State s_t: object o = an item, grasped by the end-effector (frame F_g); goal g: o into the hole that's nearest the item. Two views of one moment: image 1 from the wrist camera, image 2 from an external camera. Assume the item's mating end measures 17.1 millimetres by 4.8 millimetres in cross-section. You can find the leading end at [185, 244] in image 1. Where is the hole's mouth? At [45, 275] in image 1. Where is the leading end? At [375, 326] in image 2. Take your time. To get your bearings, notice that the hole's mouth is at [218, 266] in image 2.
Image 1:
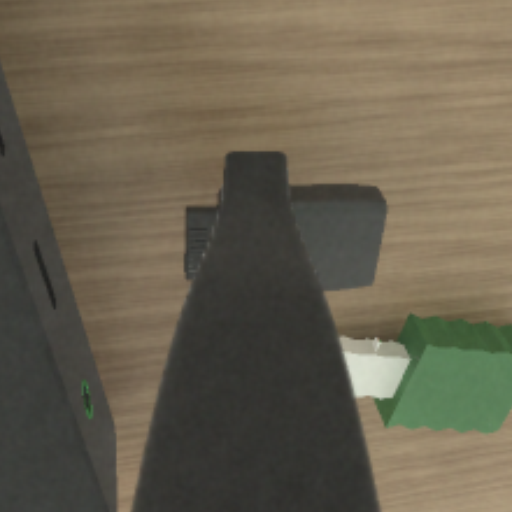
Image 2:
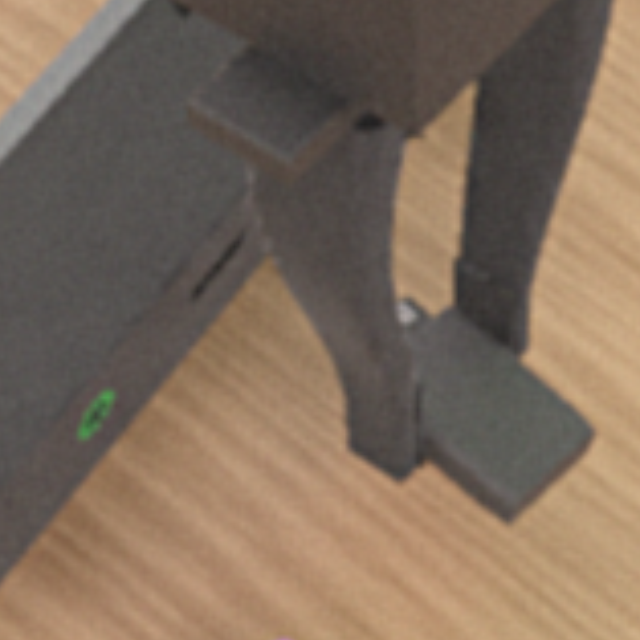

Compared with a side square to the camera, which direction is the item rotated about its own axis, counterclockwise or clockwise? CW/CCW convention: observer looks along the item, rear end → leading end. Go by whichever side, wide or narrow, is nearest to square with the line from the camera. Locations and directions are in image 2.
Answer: Clockwise
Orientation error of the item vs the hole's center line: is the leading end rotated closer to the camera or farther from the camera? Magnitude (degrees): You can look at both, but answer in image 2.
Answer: Farther, 5 deg
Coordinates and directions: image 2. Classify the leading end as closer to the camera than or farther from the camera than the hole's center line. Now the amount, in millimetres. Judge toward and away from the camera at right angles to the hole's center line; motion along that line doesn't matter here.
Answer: Closer, 2 mm
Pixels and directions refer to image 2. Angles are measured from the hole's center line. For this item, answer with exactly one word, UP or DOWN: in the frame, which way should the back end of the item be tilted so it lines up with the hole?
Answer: UP
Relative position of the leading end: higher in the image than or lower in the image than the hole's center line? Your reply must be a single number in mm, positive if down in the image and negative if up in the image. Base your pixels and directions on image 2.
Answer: -6
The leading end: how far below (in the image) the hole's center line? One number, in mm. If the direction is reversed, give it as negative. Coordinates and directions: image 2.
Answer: -6
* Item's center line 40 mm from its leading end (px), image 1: [367, 236]
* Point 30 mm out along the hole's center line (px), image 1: [183, 249]
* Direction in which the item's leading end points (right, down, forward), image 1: [-0.98, 0.04, -0.19]
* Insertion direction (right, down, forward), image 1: [-0.98, 0.19, -0.09]
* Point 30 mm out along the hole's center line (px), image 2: [357, 351]
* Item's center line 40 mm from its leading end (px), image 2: [546, 473]
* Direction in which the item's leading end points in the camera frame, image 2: [-0.70, -0.63, 0.34]
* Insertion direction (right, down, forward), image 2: [-0.81, -0.52, 0.27]
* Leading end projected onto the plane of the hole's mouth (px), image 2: [232, 238]
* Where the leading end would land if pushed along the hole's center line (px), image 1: [38, 272]
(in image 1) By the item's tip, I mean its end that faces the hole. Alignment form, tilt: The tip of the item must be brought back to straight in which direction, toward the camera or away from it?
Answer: The tip must be brought back 6° away from the camera.
